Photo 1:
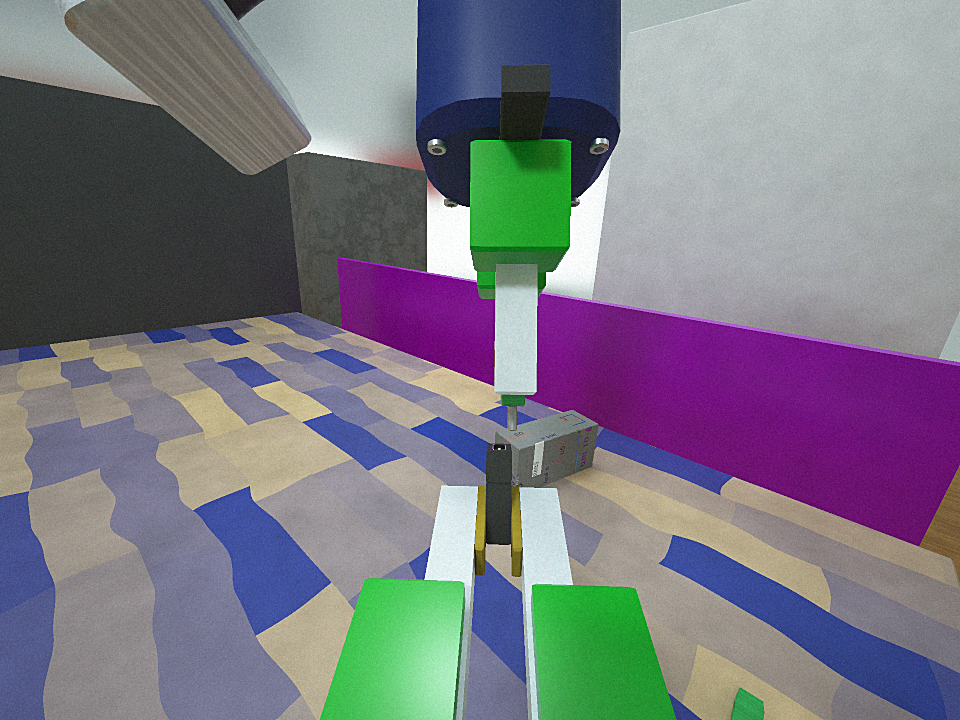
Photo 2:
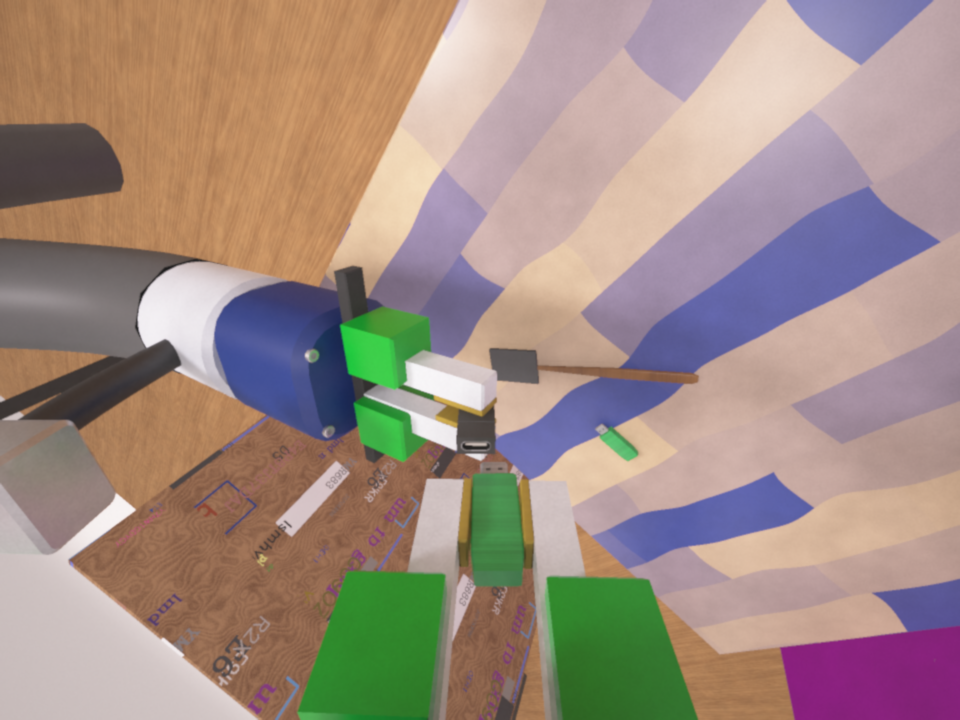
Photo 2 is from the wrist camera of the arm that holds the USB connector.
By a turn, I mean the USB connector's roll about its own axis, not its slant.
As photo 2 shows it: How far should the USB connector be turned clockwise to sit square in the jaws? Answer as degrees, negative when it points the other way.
0.0

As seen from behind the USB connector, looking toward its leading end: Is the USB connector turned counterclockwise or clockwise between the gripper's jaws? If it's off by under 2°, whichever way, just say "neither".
neither
